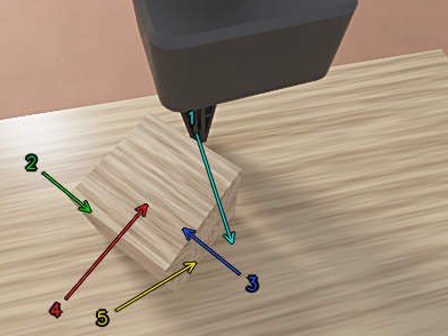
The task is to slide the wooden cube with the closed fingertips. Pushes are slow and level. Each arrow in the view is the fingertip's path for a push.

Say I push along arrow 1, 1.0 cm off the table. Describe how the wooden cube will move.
It slides, and turns clockwise by about 35° (seen from above).
